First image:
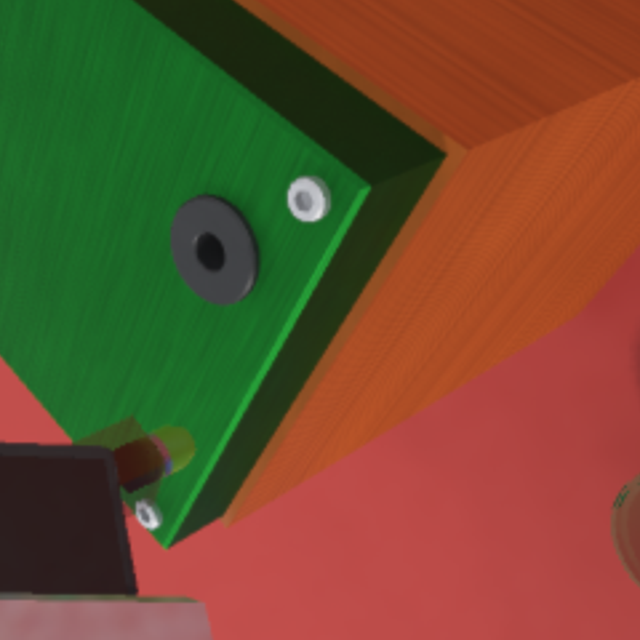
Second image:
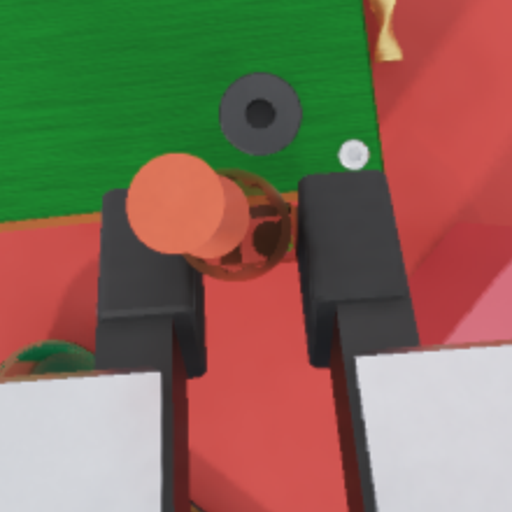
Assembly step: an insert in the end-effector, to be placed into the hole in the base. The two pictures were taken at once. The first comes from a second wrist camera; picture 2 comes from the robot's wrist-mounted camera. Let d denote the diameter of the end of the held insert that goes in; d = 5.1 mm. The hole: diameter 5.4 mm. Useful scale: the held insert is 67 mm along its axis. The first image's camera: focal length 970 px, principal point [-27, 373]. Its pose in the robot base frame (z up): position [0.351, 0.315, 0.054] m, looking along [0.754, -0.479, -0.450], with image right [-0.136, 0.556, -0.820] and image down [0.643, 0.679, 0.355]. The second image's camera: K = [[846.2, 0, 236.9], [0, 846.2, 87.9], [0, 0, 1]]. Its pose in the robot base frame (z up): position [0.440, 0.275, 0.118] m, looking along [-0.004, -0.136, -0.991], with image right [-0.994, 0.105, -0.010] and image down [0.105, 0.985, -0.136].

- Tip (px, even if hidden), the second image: [277, 241]
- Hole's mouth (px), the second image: [260, 113]
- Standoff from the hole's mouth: 24.6 mm

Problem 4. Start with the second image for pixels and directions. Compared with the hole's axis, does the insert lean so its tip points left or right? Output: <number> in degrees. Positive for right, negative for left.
+9

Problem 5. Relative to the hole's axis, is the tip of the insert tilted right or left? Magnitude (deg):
9 deg right
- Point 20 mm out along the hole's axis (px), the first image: [96, 299]
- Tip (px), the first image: [185, 440]
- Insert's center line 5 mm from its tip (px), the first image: [149, 458]
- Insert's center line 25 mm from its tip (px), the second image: [253, 232]
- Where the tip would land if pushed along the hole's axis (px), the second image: [272, 235]

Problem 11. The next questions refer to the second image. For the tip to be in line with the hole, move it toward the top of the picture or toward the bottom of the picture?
Up

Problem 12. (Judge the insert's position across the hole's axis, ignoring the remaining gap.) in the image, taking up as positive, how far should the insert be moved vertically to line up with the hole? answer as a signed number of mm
+22.2 mm
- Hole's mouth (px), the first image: [208, 252]
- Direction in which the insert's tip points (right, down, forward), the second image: [0.16, 0.22, 0.96]

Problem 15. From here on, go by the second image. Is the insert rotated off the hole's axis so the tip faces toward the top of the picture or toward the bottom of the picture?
Down

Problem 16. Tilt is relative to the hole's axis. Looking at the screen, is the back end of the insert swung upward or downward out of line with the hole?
upward
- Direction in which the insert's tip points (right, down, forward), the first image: [0.88, -0.37, 0.29]
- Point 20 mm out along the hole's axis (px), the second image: [262, 99]
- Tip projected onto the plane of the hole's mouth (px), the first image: [328, 364]

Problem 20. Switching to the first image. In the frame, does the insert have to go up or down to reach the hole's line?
It has to go up in the frame.

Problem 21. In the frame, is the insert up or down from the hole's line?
It's down from the line in the frame.
